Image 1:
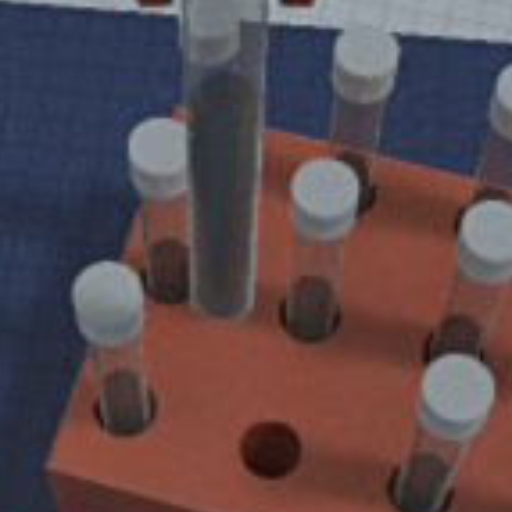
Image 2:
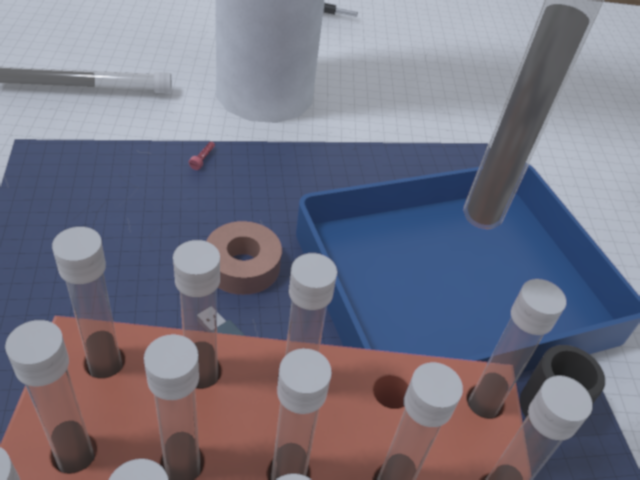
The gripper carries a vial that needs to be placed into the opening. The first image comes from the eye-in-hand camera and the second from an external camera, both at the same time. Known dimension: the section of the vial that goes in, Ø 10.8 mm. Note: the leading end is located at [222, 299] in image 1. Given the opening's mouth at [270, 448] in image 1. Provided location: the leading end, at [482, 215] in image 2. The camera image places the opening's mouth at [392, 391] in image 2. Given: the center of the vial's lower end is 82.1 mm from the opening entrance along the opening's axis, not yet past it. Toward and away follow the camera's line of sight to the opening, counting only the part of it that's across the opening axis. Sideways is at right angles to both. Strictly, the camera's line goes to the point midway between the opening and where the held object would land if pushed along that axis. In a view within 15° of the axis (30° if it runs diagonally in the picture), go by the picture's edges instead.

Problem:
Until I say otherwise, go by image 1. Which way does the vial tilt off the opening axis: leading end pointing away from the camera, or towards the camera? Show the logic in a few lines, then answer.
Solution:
Leading end at [222, 299]
50 mm back along its center line: [223, 135]
If it were straight, that would be at [222, 147]
The difference has a component of 11.7 px away from the camera
At about 6.1 px/mm, that's 11.7 / 6.1 = 1.9 mm
Its rear end leans asin(1.9 / 50) = 2° that way, so its leading end points towards the camera
Answer: Towards
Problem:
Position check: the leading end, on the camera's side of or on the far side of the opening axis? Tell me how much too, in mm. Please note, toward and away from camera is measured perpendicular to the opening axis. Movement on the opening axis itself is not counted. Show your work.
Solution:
Image 1: leading end at [222, 299], opening at [270, 448]
Image 2: leading end at [482, 215], opening at [392, 391]
Let g be the gap along the axis, d the offset away from image 1's camera, and s the offset to the right in image 1
s ≈ -10.4 mm
In image 1 it looks 24.2 mm out along the axis: 0.34 g + 0.94 d + 0.04 s = 24.2
In image 2 it looks 51.7 mm out along the axis: 0.55 g - 0.72 d - 0.43 s = 51.7
Solving: g = 81.5 mm, d = -3.3 mm
Answer: 3.3 mm to the camera's side
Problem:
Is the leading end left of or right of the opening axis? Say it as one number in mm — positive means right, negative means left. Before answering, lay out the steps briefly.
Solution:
Leading end at [222, 299], opening at [270, 448]
Gap along the axis ≈ 82.1 mm
Pushed straight in, it lands at [222, 460]
Its miss has a component of 47.9 px left
Scale that way ≈ 4.6 px/mm
Offset = 47.9 / 4.6 = 10.4 mm
Answer: -10.4
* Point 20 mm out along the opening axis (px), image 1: [273, 415]
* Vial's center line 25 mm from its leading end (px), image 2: [512, 144]
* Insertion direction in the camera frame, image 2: [-0.11, 0.68, 0.72]
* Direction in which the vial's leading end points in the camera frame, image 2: [-0.12, 0.66, 0.75]
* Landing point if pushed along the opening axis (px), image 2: [418, 380]
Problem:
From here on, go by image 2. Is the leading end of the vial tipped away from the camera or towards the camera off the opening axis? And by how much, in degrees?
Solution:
2° away
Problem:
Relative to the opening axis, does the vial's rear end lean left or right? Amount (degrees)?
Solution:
1° right
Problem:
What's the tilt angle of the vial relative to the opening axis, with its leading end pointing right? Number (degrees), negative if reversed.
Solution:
-1
